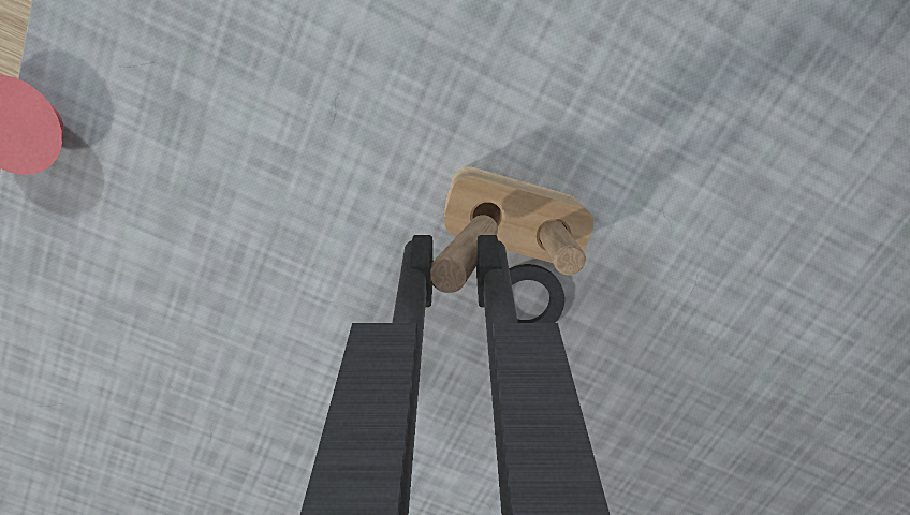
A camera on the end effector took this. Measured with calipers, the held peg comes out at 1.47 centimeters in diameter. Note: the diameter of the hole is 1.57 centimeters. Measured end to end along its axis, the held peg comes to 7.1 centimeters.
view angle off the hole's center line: 15°
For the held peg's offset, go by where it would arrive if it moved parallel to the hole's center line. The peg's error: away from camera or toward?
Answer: Away from the camera.
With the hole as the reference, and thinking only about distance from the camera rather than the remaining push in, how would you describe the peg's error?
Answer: Further from the camera than the target
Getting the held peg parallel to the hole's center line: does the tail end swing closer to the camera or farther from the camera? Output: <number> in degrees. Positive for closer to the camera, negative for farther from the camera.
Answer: -4
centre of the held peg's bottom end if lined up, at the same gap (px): (489, 223)
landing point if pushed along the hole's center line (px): (482, 222)
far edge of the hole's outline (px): (490, 231)
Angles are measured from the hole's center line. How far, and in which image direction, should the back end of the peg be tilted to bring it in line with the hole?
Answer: 14° to the right
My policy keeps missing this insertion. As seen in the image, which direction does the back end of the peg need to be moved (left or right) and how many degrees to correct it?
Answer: Right, 14 degrees
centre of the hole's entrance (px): (487, 217)
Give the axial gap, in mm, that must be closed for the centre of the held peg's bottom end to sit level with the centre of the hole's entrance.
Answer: Hard to tell from nearly end-on: roughly 4 to 31 mm. A side view would help.
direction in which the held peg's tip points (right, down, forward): [0.25, -0.30, 0.92]
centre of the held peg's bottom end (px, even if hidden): (483, 228)
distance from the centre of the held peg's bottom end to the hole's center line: 3.7 mm
